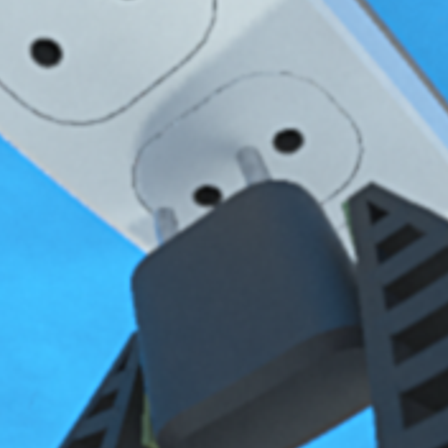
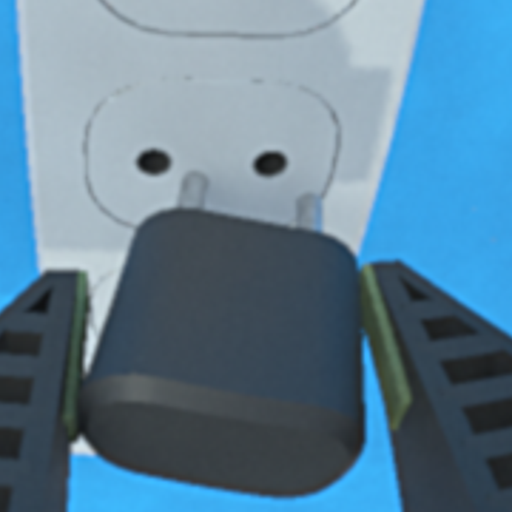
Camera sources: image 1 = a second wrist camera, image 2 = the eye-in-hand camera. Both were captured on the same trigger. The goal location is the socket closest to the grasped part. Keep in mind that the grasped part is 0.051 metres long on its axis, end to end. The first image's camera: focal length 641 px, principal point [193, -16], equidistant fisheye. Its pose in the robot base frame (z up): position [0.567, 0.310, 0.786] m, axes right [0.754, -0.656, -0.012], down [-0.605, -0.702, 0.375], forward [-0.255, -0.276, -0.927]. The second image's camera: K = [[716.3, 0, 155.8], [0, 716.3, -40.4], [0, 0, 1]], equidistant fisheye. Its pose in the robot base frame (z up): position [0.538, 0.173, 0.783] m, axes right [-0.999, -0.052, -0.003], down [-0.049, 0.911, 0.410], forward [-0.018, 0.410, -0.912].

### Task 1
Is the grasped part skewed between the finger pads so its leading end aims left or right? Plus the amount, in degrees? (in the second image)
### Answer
11° right
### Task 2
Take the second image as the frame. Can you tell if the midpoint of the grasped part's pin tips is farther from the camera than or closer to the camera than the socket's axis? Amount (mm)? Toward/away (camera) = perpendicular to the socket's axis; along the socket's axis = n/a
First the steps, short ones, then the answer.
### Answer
The second image: leading end at [252, 190], socket at [212, 163]
The first image: leading end at [204, 185], socket at [246, 170]
Let g be the gap along the axis, d the offset away from the second image's camera, and s the offset to the right in the second image
s ≈ 6.0 mm
In the second image it looks 5.1 mm out along the axis: 0.65 g + 0.76 d - 0.03 s = 5.1
In the first image it looks 2.0 mm out along the axis: 0.63 g - 0.54 d + 0.56 s = 2.0
Solving: g = 2.2 mm, d = 5.1 mm
Final answer: 5.1 mm farther
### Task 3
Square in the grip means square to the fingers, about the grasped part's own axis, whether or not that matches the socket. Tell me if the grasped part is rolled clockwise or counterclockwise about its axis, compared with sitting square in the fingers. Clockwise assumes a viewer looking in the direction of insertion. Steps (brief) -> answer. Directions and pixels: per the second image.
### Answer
Across its leading end, its midline runs from [183, 176] to [321, 202]
Square in the fingers, that would run from [182, 184] to [323, 195]
So it's rolled about 8° clockwise
Final answer: Clockwise
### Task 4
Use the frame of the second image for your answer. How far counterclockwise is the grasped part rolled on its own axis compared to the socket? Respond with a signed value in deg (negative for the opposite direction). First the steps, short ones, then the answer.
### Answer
Across its leading end, its midline runs from [183, 176] to [321, 202]
Matched to the socket, that would run from [182, 181] to [322, 198]
So it's rolled about 5° clockwise
Final answer: -5
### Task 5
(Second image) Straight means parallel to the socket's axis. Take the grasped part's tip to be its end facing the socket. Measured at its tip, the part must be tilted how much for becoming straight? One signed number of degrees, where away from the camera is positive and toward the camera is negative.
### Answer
-7°
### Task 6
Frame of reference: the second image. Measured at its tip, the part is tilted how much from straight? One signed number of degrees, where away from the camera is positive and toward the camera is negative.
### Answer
+7°
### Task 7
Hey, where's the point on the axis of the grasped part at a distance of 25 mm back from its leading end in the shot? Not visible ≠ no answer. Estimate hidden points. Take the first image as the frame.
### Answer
[237, 280]
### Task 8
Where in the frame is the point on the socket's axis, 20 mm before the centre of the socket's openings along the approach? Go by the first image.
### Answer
[254, 248]
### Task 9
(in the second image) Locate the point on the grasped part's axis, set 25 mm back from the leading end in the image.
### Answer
[239, 298]
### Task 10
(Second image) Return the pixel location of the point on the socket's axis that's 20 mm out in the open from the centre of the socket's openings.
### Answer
[220, 254]
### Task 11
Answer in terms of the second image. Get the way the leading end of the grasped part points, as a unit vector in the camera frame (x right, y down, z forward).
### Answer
[0.18, -0.32, 0.93]
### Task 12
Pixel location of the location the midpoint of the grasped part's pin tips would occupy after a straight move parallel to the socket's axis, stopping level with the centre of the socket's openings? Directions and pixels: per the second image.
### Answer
[251, 181]
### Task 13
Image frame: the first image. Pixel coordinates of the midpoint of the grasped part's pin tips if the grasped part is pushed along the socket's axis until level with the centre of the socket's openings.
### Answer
[204, 177]
